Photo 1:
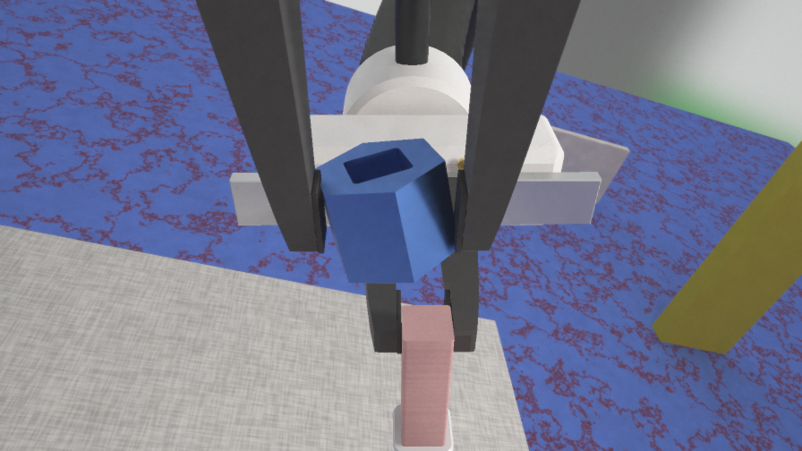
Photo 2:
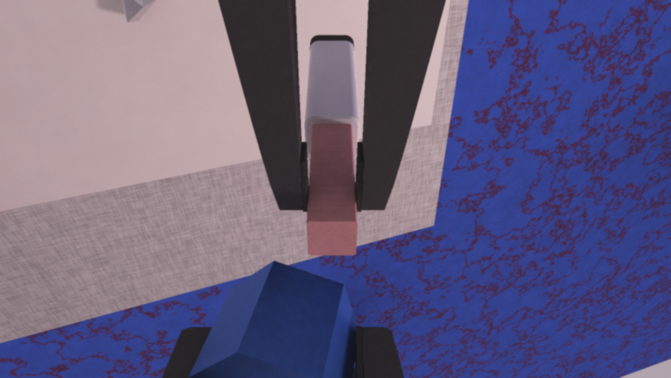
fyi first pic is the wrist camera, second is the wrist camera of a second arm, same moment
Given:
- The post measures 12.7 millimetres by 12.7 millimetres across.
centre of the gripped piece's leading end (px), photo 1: (396, 250)
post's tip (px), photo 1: (427, 322)
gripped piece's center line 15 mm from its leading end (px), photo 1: (383, 193)
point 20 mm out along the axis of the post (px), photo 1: (430, 260)
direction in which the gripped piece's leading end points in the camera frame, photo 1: [0.18, 0.85, 0.49]
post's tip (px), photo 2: (332, 239)
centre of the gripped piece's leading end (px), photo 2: (295, 309)
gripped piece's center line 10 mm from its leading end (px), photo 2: (283, 347)
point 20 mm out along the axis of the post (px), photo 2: (332, 304)
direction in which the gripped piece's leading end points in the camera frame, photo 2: [0.19, -0.58, 0.79]
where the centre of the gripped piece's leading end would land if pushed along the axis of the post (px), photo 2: (300, 235)
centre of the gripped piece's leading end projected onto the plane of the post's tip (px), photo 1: (395, 318)
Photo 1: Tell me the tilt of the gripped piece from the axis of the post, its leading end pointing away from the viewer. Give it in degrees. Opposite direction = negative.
-5
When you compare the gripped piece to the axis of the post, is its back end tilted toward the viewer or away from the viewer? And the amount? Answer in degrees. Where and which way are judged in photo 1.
5° away
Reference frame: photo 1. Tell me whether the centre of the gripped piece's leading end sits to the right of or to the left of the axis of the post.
left
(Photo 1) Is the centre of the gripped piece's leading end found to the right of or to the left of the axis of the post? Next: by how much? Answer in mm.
8.1 mm left
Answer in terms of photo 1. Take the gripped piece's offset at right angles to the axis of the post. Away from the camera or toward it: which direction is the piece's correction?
Toward the camera.
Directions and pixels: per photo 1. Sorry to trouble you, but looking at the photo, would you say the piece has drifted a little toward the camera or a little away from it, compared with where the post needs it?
away
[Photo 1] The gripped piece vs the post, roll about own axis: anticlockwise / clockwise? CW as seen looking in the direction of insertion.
anticlockwise
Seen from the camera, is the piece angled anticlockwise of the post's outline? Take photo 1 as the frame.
Yes
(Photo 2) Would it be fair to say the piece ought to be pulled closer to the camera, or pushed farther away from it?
pushed
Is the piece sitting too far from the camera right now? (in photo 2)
No
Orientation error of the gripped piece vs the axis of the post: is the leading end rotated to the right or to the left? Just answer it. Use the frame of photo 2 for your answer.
right
